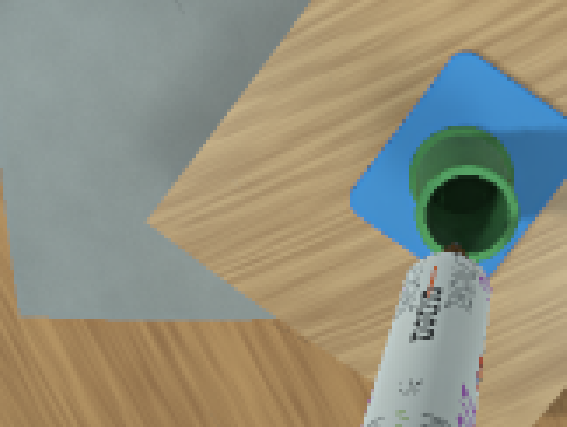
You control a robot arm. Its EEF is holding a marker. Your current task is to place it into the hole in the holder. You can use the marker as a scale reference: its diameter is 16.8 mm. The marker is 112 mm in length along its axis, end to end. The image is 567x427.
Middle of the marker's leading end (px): [456, 245]
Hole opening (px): [467, 214]
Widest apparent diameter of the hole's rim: 85 px
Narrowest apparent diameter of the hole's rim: 79 px
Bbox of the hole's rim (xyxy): [425, 174, 510, 254]
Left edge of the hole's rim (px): [425, 220]
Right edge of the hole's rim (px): [509, 208]
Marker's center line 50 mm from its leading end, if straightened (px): [464, 327]
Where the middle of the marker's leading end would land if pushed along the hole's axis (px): [454, 225]
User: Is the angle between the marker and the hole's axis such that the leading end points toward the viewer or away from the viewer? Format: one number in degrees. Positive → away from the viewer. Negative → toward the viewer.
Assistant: -9
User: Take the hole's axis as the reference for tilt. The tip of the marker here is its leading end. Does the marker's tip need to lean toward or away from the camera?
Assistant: It needs to lean away from the camera.
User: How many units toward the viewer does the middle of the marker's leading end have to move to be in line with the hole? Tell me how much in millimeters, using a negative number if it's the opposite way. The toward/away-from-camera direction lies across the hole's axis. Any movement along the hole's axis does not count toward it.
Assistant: 2.2
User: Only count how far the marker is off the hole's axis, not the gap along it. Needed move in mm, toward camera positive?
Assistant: 2.2 mm
